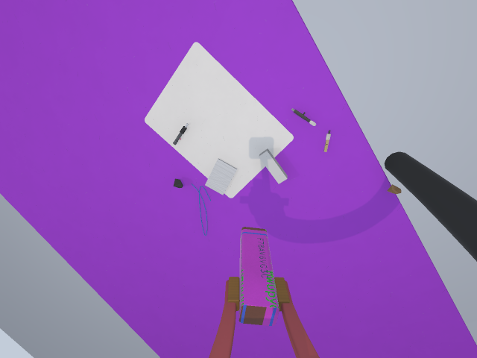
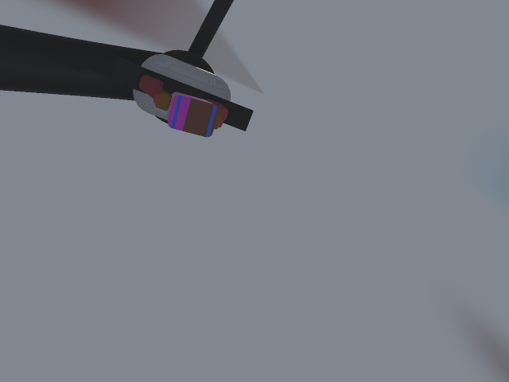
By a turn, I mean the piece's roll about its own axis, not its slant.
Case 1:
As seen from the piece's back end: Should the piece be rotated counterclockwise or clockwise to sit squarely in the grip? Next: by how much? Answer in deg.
Counterclockwise, 6 degrees

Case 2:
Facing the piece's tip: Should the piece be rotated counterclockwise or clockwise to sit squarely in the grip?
Clockwise

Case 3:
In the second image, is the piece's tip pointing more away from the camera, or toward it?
Toward

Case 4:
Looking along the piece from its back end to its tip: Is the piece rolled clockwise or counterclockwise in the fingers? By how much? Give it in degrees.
Clockwise, 6 degrees

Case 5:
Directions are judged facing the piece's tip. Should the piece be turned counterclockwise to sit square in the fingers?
No
